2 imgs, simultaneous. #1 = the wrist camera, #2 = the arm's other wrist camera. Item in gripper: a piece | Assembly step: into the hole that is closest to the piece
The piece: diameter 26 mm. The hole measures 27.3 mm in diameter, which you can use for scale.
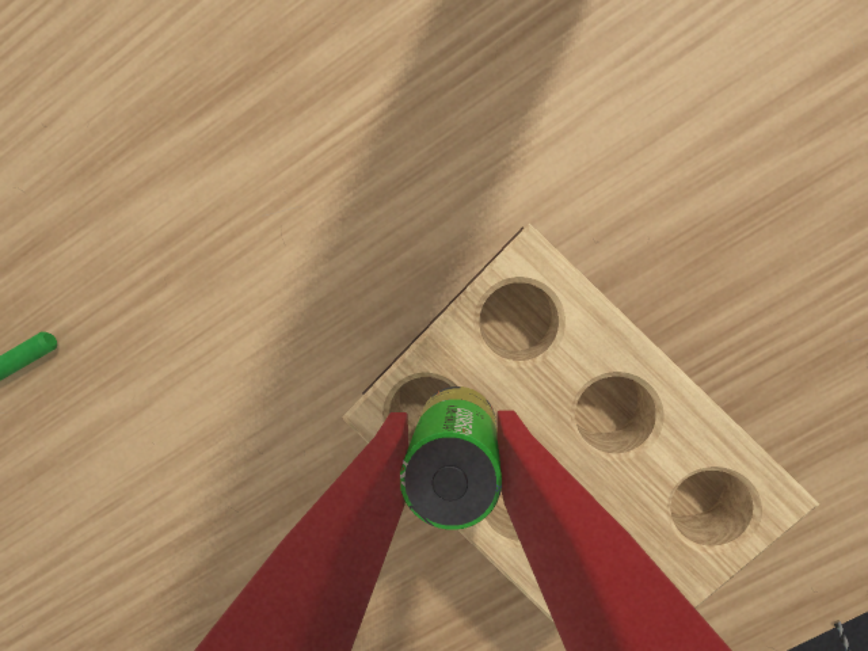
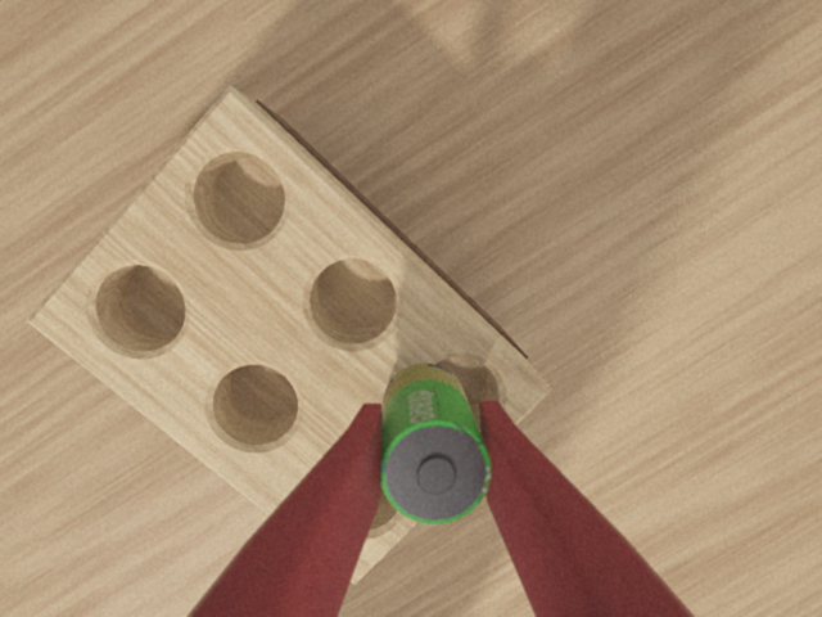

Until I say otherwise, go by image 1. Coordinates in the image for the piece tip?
(458, 423)

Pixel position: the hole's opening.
(426, 415)

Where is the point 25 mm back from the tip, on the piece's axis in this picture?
(454, 448)

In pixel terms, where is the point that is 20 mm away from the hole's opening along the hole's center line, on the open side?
(419, 432)

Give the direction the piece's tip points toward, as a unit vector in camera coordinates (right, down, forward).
[0.08, -0.12, 0.99]

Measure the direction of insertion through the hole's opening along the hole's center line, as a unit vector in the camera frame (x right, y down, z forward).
[0.10, -0.11, 0.99]

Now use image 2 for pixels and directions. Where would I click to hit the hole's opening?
(458, 399)

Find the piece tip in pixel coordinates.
(424, 402)

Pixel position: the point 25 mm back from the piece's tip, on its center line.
(429, 433)

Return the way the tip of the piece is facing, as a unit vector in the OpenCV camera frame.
[-0.03, -0.17, 0.98]

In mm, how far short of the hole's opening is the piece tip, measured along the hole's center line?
5.1 mm

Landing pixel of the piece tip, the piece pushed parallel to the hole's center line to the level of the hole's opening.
(423, 397)

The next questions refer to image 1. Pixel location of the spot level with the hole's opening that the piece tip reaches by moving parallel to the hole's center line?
(458, 418)

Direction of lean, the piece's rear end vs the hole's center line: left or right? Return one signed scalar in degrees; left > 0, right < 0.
-1

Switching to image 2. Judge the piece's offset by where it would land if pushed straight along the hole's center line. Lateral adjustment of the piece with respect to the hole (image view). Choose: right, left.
Right

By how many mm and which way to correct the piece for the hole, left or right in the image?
10.9 mm right
